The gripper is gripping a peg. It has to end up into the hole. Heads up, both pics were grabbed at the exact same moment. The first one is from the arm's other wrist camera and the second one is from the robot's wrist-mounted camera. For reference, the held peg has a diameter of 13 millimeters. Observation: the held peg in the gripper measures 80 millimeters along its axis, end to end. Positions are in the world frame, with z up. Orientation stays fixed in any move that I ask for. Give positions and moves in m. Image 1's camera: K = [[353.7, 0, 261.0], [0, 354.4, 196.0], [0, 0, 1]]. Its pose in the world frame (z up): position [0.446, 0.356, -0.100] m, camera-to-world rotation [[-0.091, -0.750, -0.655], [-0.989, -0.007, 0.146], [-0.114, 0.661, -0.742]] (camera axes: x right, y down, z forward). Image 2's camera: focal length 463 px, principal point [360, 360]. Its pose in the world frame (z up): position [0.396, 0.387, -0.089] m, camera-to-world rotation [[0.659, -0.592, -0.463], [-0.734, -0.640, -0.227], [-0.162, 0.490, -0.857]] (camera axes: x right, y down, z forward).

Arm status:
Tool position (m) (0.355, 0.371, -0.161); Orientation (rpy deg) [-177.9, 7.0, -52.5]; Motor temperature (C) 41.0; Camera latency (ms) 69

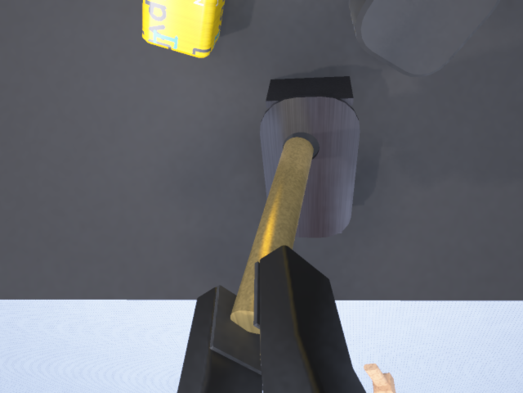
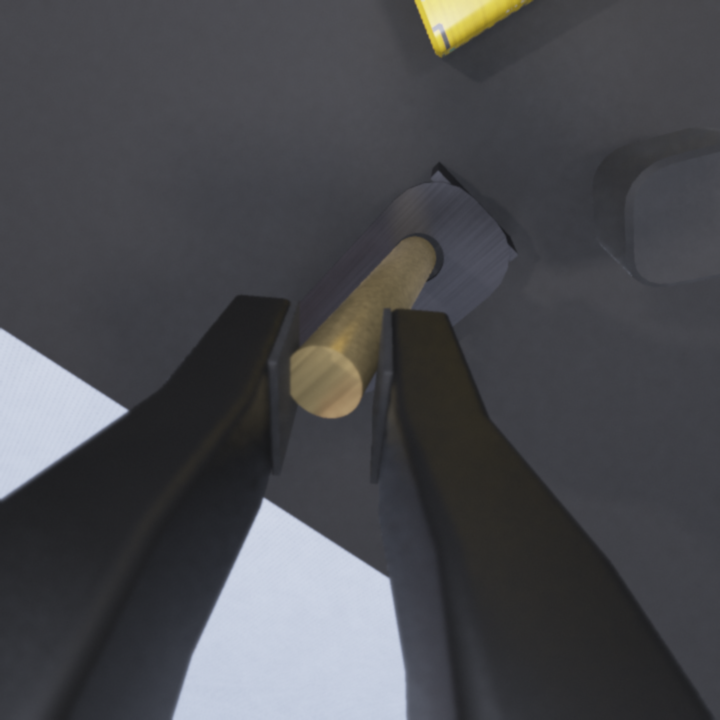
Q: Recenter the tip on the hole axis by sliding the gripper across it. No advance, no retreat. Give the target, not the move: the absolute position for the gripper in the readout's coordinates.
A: (0.355, 0.370, -0.161)

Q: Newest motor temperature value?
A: 41.0 C

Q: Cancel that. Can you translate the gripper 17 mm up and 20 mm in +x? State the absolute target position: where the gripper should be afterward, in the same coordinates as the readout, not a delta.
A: (0.375, 0.371, -0.144)
